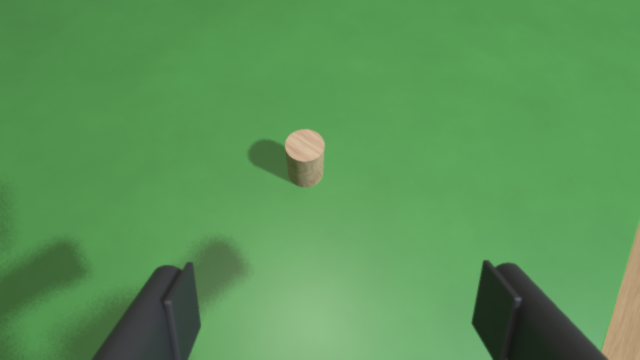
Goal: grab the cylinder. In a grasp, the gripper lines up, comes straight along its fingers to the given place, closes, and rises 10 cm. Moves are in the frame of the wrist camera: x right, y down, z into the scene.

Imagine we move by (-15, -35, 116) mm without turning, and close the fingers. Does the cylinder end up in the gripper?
No.

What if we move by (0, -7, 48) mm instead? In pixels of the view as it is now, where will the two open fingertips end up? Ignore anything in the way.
(236, 241) and (427, 240)

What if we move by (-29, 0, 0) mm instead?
(94, 294) and (375, 292)

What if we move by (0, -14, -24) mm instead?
(158, 264) and (524, 262)

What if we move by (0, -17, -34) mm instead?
(136, 264) and (552, 262)
